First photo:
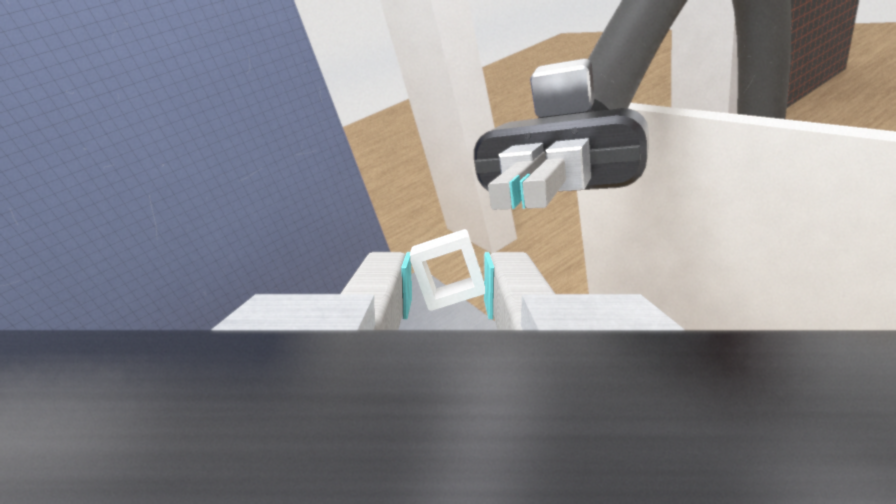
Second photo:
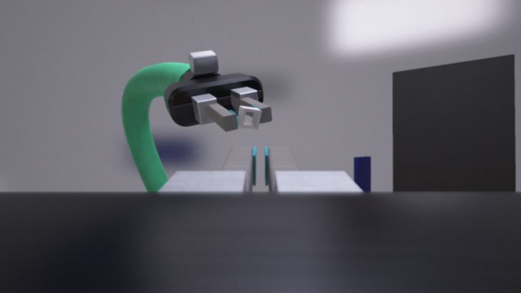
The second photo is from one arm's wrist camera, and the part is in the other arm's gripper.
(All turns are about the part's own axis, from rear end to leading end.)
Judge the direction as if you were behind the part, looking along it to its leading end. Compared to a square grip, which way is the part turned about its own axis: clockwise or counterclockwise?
counterclockwise

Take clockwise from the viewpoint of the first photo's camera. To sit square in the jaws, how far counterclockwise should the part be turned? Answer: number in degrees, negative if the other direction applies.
-19

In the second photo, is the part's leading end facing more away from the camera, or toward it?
toward

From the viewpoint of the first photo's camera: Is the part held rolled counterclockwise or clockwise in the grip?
counterclockwise
